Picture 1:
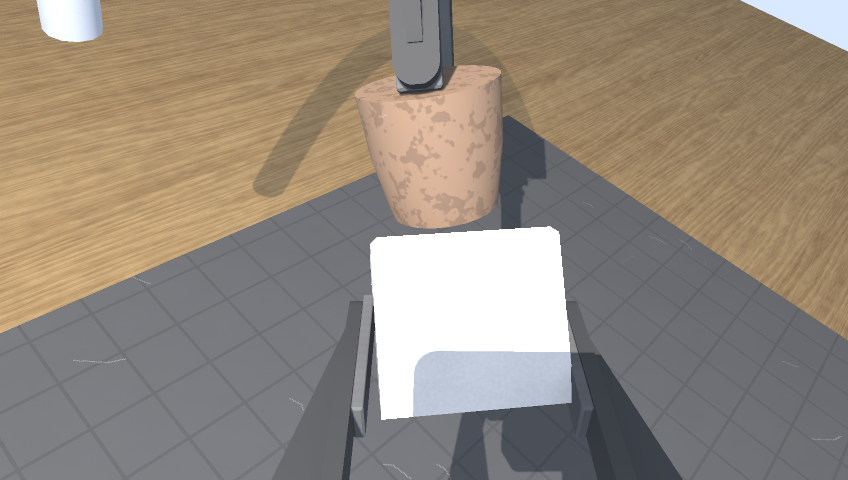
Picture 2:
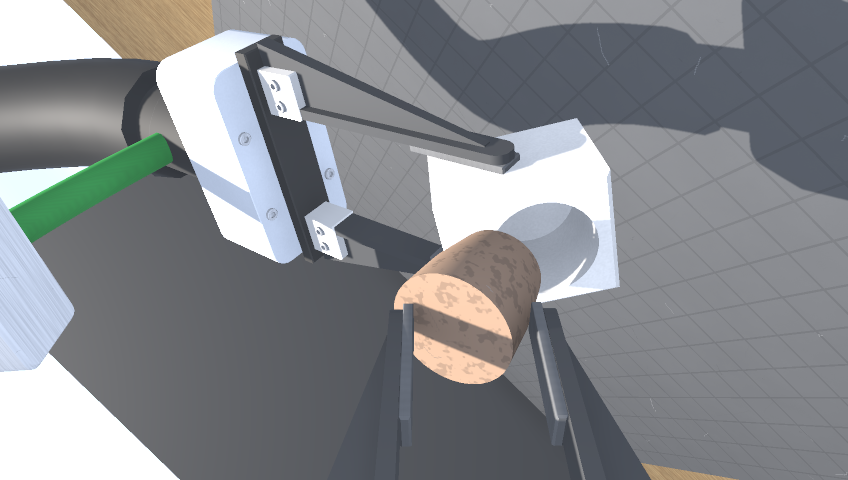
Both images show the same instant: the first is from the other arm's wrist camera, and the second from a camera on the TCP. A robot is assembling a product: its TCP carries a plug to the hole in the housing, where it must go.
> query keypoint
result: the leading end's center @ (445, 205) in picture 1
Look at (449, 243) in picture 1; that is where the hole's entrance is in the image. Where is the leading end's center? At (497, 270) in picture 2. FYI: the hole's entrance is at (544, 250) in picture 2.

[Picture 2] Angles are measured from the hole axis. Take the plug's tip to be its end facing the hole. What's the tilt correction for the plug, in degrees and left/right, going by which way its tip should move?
29° left

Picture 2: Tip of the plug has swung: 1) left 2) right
2

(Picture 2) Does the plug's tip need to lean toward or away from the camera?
It needs to lean toward the camera.

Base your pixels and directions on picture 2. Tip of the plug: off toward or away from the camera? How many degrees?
Away, 11°
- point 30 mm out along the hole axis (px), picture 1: (440, 128)
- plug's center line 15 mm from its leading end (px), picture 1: (436, 143)
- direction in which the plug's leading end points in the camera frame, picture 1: [0.15, 0.89, 0.42]
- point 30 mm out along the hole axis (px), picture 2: (569, 319)
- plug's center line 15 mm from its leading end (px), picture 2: (474, 299)
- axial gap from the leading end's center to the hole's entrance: 7.6 mm
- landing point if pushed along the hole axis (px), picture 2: (494, 254)
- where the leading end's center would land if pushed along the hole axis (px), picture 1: (447, 238)
